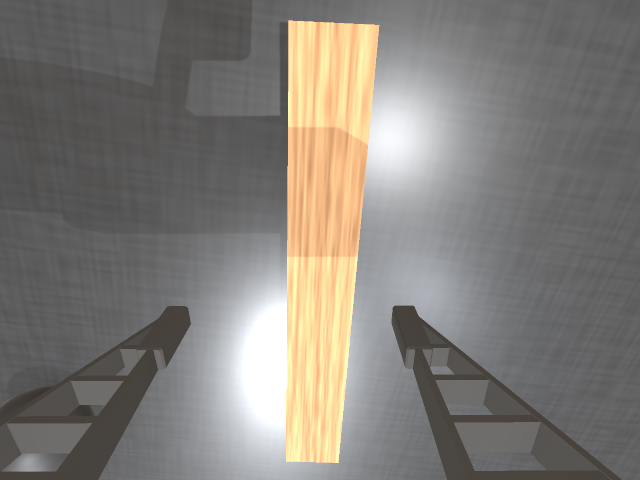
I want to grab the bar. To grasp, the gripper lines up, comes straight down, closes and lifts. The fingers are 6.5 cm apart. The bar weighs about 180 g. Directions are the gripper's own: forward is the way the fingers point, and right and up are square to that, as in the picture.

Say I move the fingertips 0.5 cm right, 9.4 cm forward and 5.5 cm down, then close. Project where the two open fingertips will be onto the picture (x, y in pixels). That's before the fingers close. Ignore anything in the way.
(262, 301) and (365, 301)

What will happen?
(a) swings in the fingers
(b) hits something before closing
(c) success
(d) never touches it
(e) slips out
c
